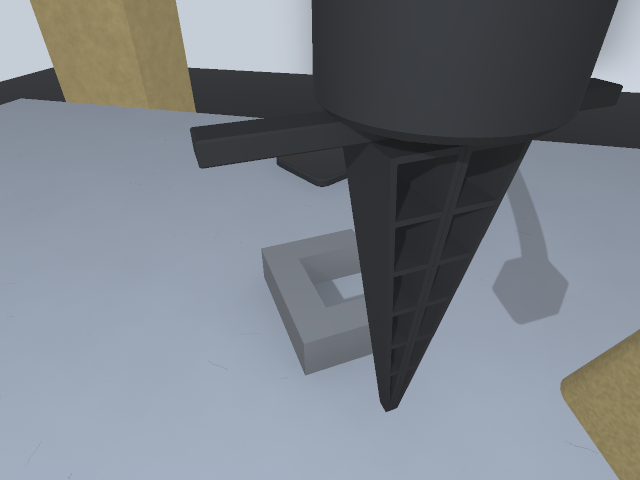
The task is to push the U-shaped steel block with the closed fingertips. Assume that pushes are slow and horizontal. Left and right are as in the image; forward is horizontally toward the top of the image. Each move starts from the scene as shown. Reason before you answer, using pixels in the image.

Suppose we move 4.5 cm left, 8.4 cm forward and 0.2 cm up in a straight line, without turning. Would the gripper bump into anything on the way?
Path of the gripper's tip: [388, 405] to [294, 276]
Height above the table: 1.0 cm to 1.2 cm
After 3.1 cm, a finger hits the U-shaped steel block at [344, 331].
Answer: Yes.

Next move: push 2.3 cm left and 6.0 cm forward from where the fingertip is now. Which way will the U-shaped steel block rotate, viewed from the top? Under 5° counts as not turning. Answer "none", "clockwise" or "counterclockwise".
Center of mass: [322, 294]
Path: [388, 405] to [331, 306]
Looking along the push, its line passes 0.2 cm right of the center of mass.
That leaves almost no lever to turn it.
Answer: none

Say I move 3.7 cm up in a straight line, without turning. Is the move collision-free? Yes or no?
Path of the gripper's tip: [388, 405] to [397, 347]
Height above the table: 1.0 cm to 4.7 cm
Nothing is in the way.
Answer: Yes
